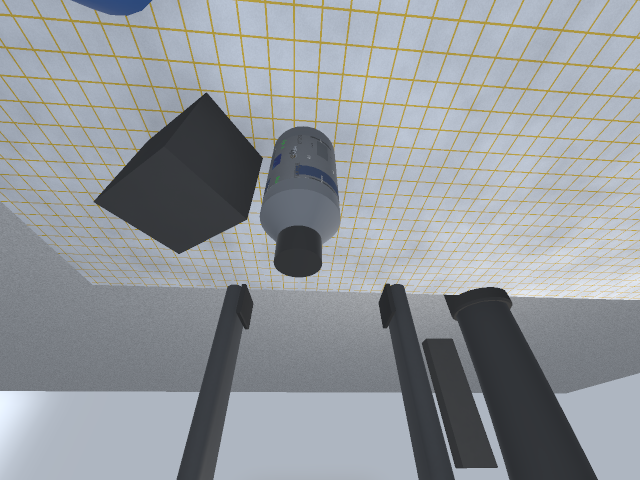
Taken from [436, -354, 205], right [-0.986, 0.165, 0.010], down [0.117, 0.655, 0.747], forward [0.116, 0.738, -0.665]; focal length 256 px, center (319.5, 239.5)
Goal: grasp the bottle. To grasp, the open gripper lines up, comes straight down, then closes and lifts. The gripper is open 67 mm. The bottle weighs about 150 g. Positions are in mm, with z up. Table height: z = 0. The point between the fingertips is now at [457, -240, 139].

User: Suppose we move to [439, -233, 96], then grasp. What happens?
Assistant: A finger hits the bottle on the way in.

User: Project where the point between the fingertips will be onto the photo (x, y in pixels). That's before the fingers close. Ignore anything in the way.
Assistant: [345, 236]

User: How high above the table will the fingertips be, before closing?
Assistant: 96 mm

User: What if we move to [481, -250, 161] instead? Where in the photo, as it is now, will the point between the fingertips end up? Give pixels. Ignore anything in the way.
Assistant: [258, 333]

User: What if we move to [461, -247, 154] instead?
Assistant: [305, 316]

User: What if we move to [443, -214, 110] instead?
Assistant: [343, 272]

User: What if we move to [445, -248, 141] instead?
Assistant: [336, 286]

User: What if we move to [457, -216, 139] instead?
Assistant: [323, 314]

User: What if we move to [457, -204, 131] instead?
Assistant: [326, 311]

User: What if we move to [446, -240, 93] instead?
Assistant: [332, 227]

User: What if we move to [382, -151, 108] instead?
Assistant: [425, 306]
